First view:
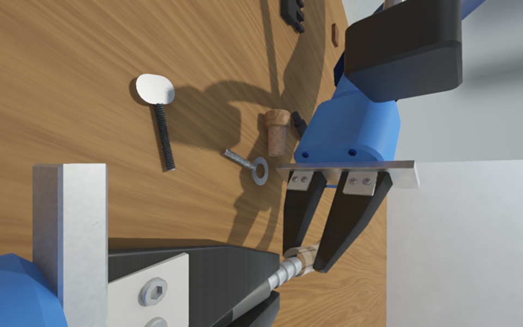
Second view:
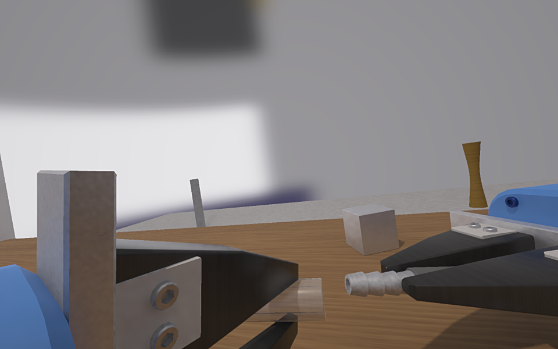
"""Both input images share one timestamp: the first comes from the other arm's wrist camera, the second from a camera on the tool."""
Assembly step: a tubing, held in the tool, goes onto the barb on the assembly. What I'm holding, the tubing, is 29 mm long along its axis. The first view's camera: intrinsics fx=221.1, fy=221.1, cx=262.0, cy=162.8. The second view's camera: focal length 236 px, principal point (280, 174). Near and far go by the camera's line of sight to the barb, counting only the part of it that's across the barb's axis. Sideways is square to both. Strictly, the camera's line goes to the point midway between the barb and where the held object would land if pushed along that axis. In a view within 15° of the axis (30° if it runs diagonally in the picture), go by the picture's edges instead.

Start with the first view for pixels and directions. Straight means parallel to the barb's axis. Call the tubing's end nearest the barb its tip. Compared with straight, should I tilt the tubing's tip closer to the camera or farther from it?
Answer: Farther from the camera.
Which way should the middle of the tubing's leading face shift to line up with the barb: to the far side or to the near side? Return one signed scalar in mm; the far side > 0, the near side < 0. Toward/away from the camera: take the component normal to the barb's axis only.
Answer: -7.7
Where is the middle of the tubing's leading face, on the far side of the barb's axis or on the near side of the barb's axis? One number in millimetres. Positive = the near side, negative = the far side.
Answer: -7.7
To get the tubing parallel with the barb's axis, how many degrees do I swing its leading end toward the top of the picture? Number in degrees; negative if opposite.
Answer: -6
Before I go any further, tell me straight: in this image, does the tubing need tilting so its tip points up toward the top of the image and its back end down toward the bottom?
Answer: No
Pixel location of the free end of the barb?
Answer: (296, 264)
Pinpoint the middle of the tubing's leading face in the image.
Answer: (294, 262)
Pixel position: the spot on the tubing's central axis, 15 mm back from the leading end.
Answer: (306, 259)
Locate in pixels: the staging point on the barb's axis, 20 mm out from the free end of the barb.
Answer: (317, 251)
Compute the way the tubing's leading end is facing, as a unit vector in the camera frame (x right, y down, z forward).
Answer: [-0.58, -0.22, -0.79]
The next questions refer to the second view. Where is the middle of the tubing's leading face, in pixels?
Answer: (323, 298)
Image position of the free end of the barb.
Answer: (347, 284)
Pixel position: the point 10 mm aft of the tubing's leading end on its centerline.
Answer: (296, 299)
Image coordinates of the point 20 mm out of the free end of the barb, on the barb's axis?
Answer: (292, 286)
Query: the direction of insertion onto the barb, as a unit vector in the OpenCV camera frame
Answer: [1.00, 0.01, 0.08]
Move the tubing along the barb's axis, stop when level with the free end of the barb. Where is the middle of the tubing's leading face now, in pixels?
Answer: (344, 298)
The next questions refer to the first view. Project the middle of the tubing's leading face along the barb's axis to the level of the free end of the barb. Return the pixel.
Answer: (284, 267)
